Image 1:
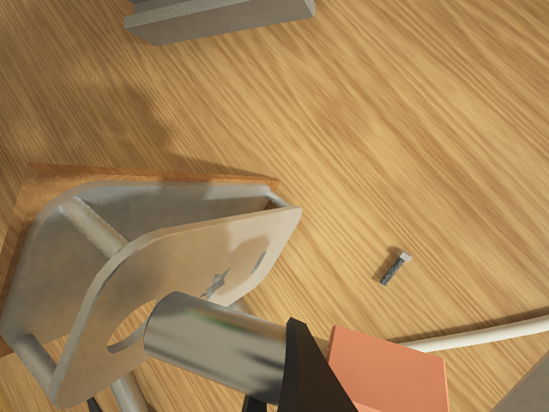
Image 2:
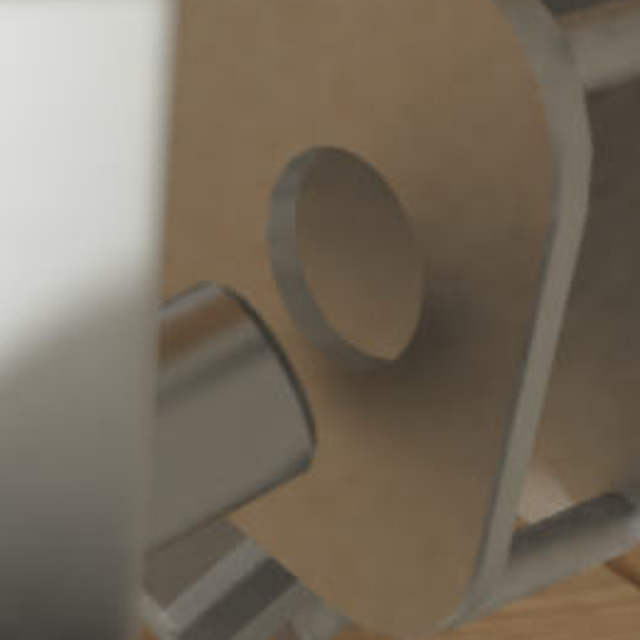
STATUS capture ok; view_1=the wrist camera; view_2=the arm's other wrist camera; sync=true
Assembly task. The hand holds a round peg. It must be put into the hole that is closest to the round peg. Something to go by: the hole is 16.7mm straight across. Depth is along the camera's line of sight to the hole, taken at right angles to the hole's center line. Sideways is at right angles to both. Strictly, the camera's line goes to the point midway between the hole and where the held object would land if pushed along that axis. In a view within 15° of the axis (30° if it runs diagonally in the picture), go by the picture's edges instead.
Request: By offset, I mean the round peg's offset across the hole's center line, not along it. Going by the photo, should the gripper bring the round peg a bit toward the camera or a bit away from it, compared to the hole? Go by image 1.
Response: A bit away from the camera, 5.5 mm.

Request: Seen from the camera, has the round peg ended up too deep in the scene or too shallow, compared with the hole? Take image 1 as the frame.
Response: Too shallow

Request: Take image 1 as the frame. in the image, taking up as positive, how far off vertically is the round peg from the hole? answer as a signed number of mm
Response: +4.7 mm

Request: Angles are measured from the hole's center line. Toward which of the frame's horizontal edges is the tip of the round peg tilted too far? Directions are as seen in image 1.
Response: Toward the bottom edge

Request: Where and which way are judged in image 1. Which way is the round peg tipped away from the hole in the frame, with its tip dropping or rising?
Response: dropping
